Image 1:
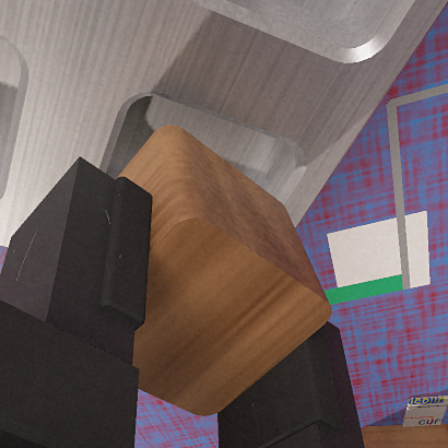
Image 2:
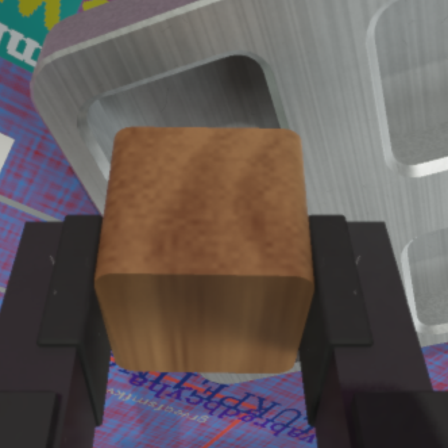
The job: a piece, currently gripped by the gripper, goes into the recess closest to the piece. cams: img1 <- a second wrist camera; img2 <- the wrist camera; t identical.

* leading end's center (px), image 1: (179, 228)
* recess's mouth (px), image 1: (190, 195)
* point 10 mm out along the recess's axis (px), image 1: (190, 222)
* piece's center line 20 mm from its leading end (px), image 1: (190, 283)
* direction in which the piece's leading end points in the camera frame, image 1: [-0.12, -0.66, 0.74]
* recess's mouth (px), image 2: (196, 158)
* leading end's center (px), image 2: (207, 192)
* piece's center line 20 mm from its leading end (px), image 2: (205, 267)
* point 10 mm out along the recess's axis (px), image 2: (195, 185)
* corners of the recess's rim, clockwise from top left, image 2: (75, 110), (256, 51), (301, 201), (149, 241)
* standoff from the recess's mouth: 1.3 cm
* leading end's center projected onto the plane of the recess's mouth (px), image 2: (207, 156)
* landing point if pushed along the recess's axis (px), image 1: (179, 192)
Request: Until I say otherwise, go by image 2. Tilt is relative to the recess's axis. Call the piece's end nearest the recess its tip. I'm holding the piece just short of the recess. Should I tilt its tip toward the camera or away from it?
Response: Away from the camera.
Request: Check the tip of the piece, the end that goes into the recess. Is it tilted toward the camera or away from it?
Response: Toward the camera
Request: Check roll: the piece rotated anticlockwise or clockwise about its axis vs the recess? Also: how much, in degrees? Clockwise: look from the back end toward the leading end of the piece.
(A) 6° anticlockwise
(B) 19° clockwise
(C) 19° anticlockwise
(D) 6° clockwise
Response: B
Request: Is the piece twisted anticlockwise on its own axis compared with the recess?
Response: no
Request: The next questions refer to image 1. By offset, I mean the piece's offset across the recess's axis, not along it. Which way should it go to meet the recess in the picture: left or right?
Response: Right
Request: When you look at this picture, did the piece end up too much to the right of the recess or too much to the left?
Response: left
